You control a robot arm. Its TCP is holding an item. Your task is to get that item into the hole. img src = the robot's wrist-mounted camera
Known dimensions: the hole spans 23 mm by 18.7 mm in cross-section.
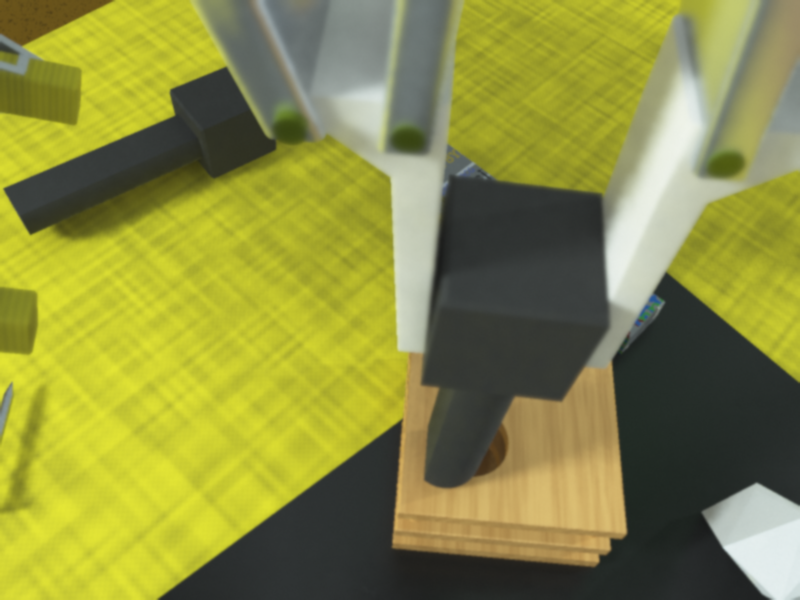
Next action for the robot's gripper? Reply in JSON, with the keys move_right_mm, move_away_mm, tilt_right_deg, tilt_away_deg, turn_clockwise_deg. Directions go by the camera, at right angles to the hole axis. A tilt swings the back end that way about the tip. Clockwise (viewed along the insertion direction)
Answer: {"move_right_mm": 5.8, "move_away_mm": 8.0, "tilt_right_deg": -2, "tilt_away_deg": 2, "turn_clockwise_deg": -1}

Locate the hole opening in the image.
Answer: [470, 439]

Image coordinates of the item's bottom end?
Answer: [445, 454]

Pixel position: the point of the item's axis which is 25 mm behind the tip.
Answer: [457, 422]

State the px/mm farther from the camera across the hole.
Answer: 3.1

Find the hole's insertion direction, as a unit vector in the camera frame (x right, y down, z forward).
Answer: [-0.05, 0.56, 0.83]

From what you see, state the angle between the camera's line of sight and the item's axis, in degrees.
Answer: 21.1

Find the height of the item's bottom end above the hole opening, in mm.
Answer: 3

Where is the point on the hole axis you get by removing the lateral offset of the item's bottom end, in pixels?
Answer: [471, 436]

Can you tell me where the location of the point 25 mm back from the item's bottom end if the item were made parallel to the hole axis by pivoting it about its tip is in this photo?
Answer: [454, 417]

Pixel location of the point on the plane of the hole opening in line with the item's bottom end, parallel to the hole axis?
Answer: [444, 457]
